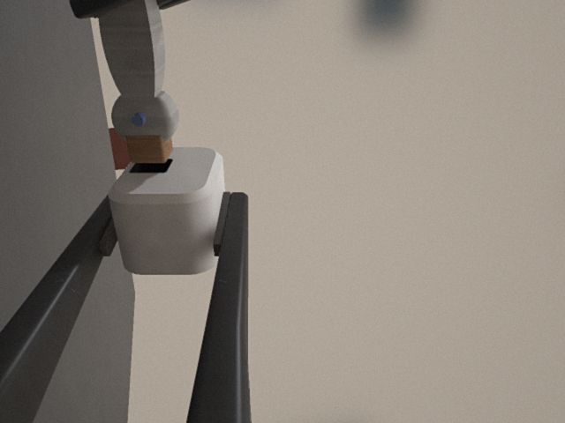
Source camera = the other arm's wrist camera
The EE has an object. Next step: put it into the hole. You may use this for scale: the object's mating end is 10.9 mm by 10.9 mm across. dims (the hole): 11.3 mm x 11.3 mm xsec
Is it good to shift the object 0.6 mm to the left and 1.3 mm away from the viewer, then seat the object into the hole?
Not yet. That move goes the wrong way. Move the object 0.6 mm to the left and 1.3 mm toward the viewer. Then push it straight in.
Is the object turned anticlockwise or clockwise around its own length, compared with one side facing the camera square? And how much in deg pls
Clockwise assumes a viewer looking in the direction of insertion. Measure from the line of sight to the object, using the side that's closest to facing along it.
Clockwise, 19°
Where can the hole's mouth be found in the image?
(151, 165)
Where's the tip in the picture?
(152, 156)
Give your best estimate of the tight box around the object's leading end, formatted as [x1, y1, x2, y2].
[130, 150, 173, 163]
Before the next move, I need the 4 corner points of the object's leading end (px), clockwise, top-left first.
(140, 150), (173, 150), (164, 163), (130, 162)
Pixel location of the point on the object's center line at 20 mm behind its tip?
(142, 91)
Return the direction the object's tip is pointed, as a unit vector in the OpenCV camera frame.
[0.00, 0.87, 0.49]
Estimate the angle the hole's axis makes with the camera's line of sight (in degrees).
67°
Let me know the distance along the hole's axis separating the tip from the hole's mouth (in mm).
2.5 mm
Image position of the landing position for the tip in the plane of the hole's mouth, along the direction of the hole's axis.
(153, 163)
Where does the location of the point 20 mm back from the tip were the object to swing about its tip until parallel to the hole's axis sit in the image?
(142, 91)
